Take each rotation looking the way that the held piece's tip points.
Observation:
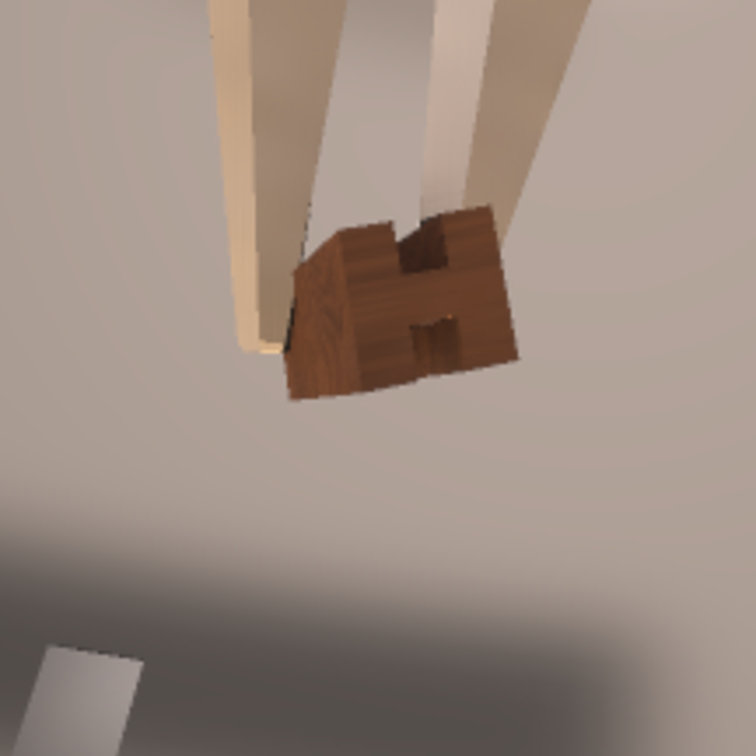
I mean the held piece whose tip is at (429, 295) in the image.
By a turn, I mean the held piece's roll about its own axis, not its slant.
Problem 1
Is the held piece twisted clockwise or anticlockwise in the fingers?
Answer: Clockwise
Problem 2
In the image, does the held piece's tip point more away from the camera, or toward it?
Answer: Toward
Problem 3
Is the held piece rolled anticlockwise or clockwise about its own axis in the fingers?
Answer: Clockwise
